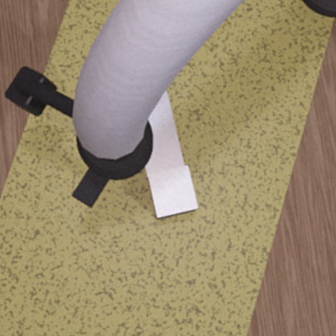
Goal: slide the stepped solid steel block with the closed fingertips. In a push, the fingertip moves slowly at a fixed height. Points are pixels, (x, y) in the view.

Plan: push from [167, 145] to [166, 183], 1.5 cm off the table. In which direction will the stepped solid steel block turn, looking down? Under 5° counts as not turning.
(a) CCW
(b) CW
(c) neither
c
